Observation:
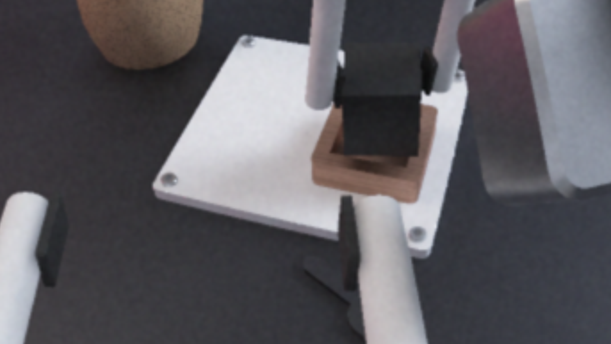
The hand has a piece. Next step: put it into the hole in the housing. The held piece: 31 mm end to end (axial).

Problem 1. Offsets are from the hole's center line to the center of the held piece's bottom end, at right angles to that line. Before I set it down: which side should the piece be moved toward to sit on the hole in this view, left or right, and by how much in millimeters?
Left, 1.8 millimeters
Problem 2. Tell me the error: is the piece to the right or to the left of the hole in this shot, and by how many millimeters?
To the right, 1.8 millimeters
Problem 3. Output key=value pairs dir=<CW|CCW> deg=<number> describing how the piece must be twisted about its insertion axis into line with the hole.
dir=CW deg=12
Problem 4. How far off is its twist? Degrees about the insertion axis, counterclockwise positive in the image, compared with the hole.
+12
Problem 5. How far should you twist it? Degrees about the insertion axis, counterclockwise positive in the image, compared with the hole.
-12
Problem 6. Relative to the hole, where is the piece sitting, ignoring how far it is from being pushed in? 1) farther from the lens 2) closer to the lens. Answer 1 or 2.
2
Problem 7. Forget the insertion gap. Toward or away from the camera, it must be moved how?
Away from the camera
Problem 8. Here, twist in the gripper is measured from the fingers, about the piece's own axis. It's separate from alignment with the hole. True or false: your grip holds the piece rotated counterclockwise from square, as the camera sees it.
False
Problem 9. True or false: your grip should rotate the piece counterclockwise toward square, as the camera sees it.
True
